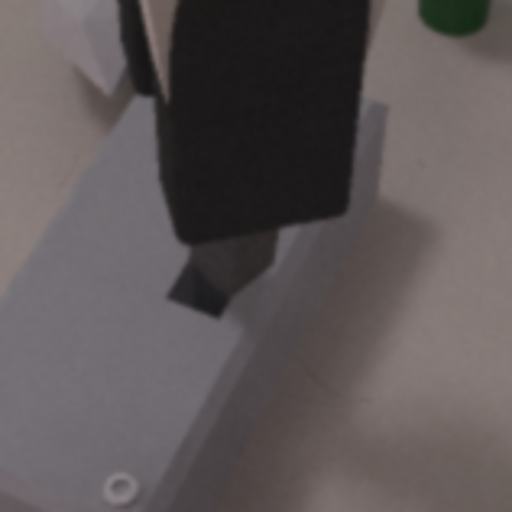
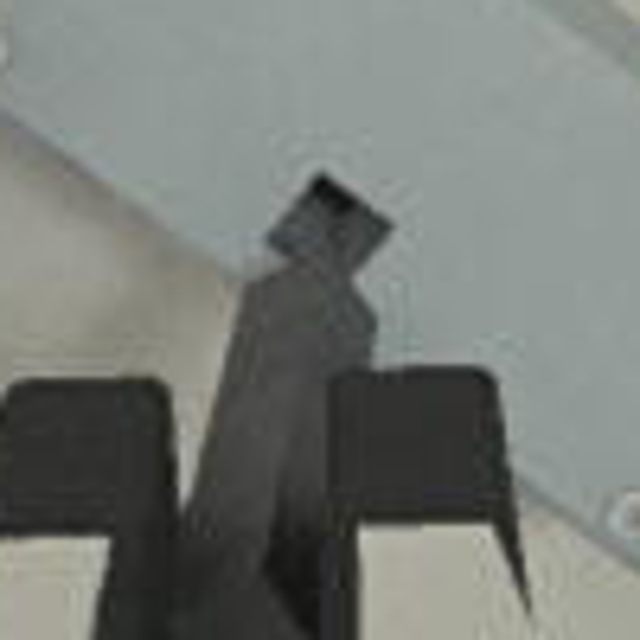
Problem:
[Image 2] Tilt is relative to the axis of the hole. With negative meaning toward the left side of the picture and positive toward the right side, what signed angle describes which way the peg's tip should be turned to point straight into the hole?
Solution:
-3°
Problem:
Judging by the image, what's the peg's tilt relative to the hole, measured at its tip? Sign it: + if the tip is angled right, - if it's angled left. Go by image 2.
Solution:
3°
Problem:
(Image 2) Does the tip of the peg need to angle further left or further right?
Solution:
Further left
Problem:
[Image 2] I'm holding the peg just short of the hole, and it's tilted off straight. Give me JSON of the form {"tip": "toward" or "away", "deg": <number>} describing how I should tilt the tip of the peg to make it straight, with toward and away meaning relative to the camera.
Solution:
{"tip": "away", "deg": 4}
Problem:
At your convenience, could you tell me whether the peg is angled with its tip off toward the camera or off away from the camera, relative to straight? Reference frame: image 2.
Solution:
Toward
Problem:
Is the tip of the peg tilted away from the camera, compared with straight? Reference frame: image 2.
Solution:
No
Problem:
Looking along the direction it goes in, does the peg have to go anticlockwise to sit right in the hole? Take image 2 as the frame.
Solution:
Yes
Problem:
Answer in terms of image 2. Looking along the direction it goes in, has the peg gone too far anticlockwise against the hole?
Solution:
No
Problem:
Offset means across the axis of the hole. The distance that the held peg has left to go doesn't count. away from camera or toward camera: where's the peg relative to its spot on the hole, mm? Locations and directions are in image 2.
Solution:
away from camera, 3.3 mm
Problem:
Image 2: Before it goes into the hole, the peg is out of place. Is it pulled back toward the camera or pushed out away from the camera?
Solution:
Pushed out
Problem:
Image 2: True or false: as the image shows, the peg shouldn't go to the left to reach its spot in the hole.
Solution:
True
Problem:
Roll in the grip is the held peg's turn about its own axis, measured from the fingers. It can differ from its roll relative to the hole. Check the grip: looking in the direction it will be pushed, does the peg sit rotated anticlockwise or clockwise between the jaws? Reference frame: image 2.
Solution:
It sits rotated anticlockwise between the jaws.
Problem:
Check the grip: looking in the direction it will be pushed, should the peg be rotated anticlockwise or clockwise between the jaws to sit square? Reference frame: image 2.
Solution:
It should be rotated clockwise between the jaws.
